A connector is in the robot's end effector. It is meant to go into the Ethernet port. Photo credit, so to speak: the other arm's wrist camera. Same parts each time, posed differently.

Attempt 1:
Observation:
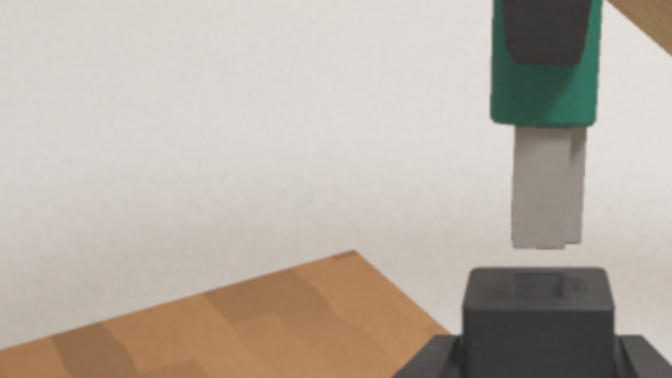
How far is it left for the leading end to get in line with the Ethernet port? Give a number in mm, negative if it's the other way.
0
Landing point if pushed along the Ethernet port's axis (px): [537, 293]

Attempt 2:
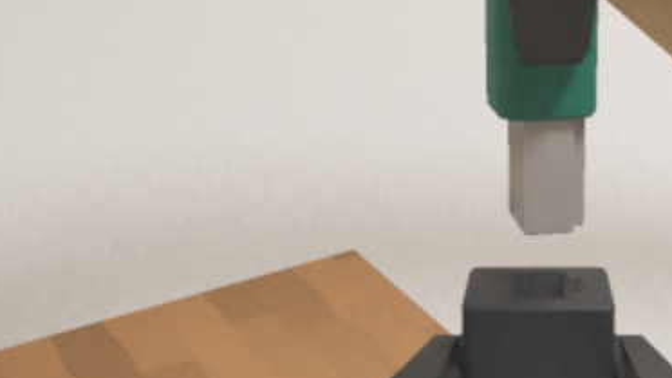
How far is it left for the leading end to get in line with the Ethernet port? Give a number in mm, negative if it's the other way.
0
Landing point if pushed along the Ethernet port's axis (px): [540, 277]

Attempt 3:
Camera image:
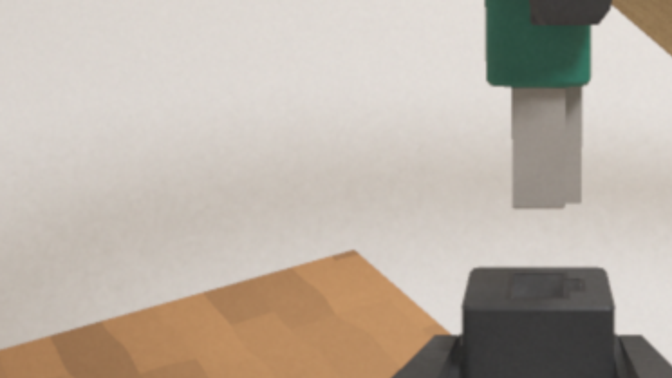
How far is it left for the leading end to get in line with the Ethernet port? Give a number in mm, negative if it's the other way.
0
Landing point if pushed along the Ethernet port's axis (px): [538, 285]

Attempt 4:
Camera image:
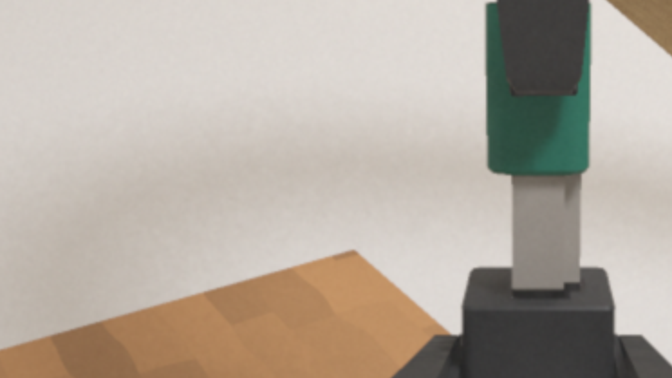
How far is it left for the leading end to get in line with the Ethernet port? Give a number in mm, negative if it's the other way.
0
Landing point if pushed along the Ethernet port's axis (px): [538, 285]

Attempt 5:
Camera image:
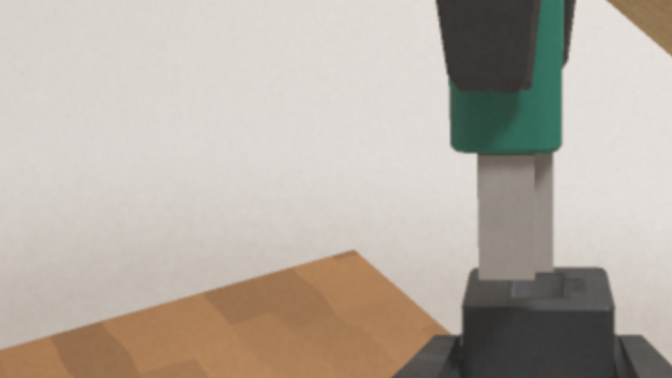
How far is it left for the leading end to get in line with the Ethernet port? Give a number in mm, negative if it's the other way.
-4
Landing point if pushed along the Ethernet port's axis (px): [508, 308]

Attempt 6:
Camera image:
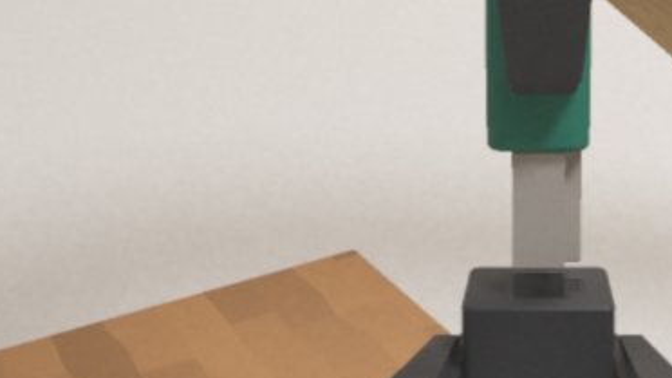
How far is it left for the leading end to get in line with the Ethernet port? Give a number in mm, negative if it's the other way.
0
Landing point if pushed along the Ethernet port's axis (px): [538, 285]

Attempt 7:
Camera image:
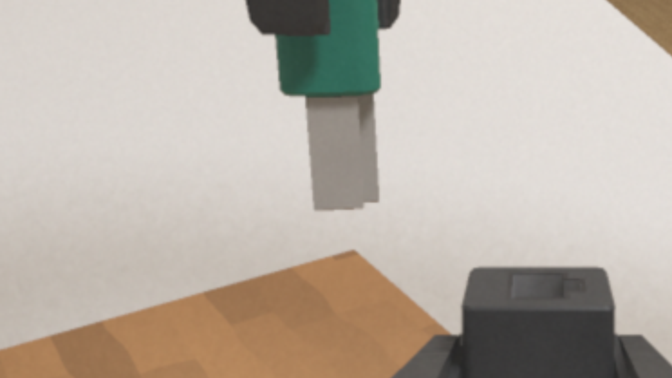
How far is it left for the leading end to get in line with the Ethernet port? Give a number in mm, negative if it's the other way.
-27
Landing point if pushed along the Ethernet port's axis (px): [342, 271]

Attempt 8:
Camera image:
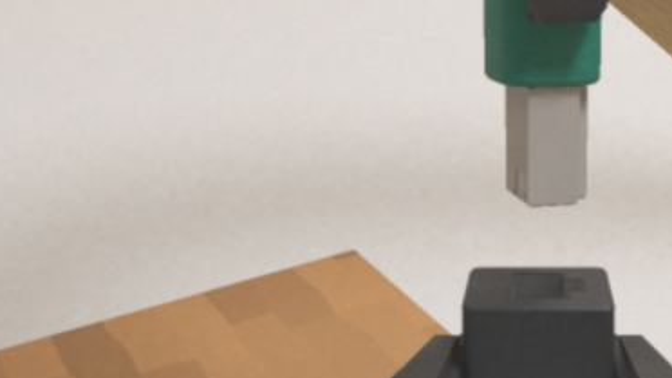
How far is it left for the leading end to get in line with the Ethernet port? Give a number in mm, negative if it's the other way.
0
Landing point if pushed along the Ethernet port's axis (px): [540, 282]
